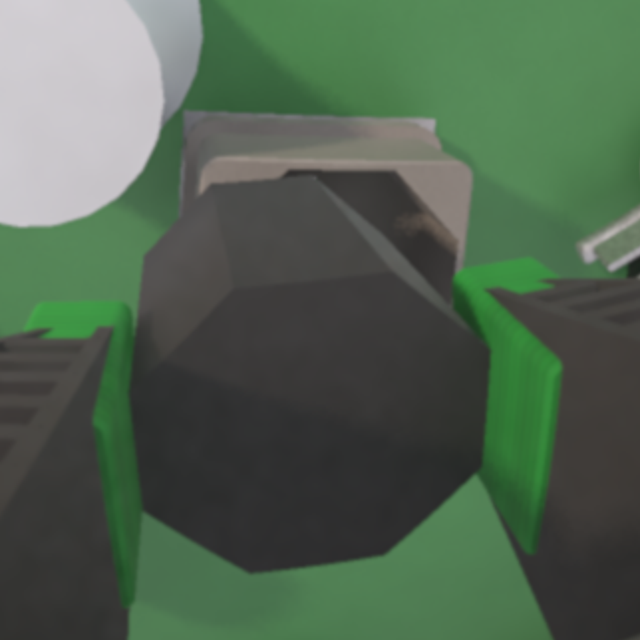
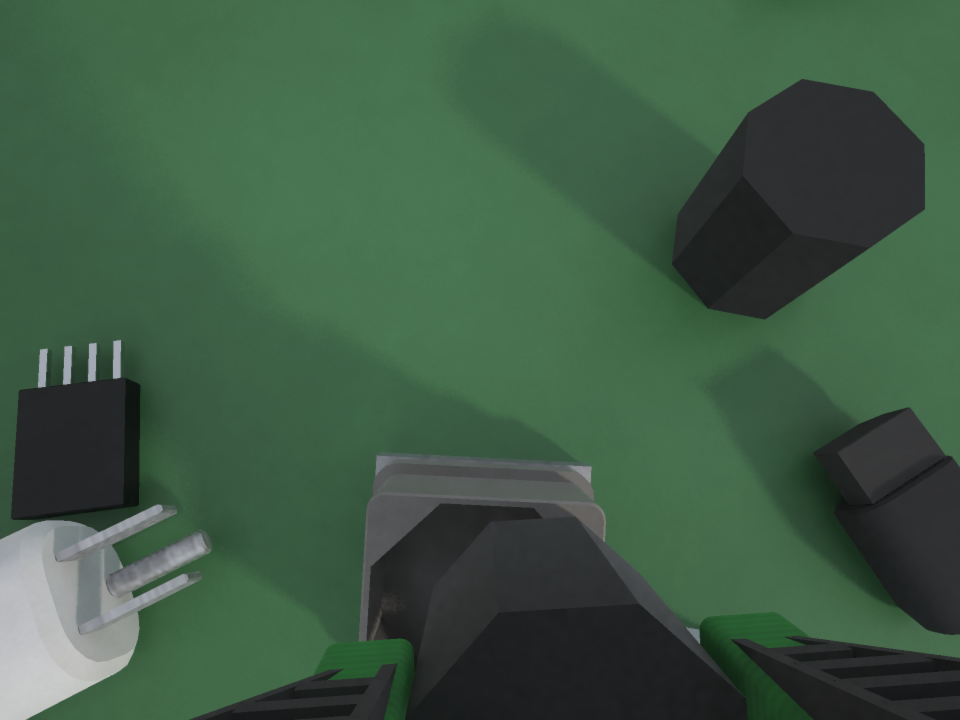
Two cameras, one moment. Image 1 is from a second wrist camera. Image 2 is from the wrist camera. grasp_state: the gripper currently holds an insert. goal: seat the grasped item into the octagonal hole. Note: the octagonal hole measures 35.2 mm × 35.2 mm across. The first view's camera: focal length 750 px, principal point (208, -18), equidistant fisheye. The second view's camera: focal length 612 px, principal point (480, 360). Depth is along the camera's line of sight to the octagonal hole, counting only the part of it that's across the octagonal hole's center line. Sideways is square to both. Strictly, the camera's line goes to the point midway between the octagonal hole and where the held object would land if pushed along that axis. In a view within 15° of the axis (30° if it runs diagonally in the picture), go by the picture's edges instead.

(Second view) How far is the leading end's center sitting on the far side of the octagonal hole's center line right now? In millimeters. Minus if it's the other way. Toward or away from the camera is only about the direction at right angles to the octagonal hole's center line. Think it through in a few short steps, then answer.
The second view: leading end at (539, 623), octagonal hole at (481, 619)
The first view: leading end at (267, 292), octagonal hole at (332, 292)
Let g be the gap along the axis, d the offset away from the second view's camera, and s the offset to the right in the second view
s ≈ 8.8 mm
In the second view it looks 1.1 mm out along the axis: 0.36 g + 0.93 d - 0.11 s = 1.1
In the first view it looks -4.1 mm out along the axis: 0.41 g - 0.87 d - 0.27 s = -4.1
Solving: g = 0.3 mm, d = 2.1 mm
Answer: 2.1

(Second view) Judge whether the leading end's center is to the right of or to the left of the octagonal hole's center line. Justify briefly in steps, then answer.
Leading end at (539, 623), octagonal hole at (481, 619)
Gap along the axis ≈ 0.4 mm
Pushed straight in, it lands at (539, 622)
Its miss has a component of 56.7 px right
Scale that way ≈ 6.42 px/mm
Offset = 56.7 / 6.42 = 8.8 mm
Answer: right

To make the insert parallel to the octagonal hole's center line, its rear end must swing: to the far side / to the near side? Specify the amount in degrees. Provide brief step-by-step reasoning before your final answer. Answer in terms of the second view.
Leading end at (539, 623)
20 mm back along its center line: (556, 688)
If it were straight, that would be at (558, 688)
The difference has a component of 0.5 px to the near side
At about 8.29 px/mm, that's 0.5 / 8.29 = 0.1 mm
Its rear end leans asin(0.1 / 20) = 0° that way
Answer: 0 degrees

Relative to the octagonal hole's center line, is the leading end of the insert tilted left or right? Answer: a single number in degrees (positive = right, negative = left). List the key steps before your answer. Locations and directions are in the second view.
Leading end at (539, 623)
20 mm back along its center line: (556, 688)
If it were straight, that would be at (558, 688)
The difference has a component of 2.4 px left
At about 8.15 px/mm, that's 2.4 / 8.15 = 0.3 mm
Its rear end leans asin(0.3 / 20) = 1° that way, so its leading end points right
Answer: 1
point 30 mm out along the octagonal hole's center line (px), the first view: (387, 396)
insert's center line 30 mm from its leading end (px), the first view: (304, 400)
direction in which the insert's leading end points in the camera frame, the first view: [-0.05, 0.03, 1.00]
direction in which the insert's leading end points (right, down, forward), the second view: [0.00, 0.04, 1.00]
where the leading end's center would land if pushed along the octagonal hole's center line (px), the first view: (266, 291)
